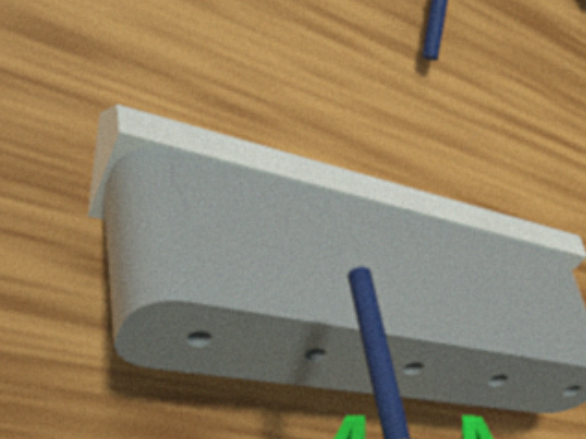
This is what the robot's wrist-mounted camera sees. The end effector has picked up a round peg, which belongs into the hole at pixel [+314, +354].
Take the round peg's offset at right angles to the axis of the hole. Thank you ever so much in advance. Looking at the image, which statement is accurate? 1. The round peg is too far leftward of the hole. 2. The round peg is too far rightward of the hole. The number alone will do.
2

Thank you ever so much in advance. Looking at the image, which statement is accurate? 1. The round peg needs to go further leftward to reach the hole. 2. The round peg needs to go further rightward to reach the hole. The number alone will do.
1

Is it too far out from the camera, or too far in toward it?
Too far in toward the camera, 35.4 mm.
